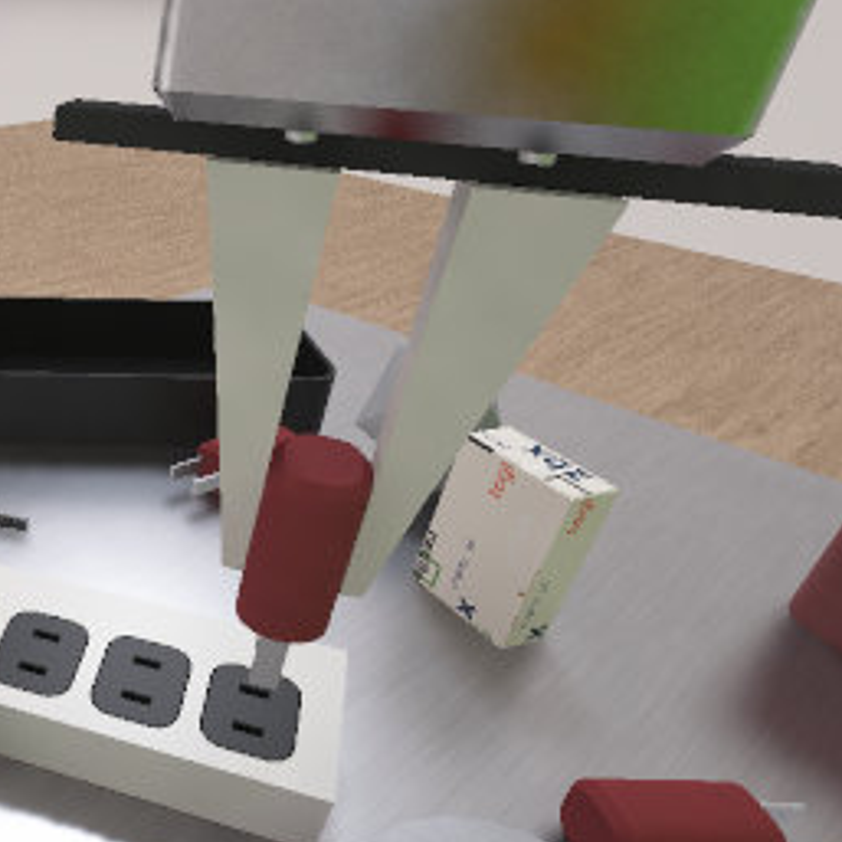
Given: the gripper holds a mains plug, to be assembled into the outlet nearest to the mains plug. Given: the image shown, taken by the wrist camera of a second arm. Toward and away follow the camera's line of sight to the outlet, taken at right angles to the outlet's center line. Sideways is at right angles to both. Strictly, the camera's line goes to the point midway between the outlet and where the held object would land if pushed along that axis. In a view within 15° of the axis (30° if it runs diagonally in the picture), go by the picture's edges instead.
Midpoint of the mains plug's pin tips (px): (265, 667)
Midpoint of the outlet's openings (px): (251, 709)
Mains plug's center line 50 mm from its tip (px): (315, 485)
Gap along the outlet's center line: 23.4 mm
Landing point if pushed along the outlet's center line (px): (246, 729)
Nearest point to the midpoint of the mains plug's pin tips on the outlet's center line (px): (269, 647)
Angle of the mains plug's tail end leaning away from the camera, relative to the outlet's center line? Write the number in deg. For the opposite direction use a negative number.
6
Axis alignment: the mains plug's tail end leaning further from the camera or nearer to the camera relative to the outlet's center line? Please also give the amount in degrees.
Further, 6 deg
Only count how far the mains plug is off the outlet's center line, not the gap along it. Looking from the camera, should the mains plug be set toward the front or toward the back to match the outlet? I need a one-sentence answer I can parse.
It should be set toward the back.
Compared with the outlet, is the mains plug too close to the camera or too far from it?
Too close
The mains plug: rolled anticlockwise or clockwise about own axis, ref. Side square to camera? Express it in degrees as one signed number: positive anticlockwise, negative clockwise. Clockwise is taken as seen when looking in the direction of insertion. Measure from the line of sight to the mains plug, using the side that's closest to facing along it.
4
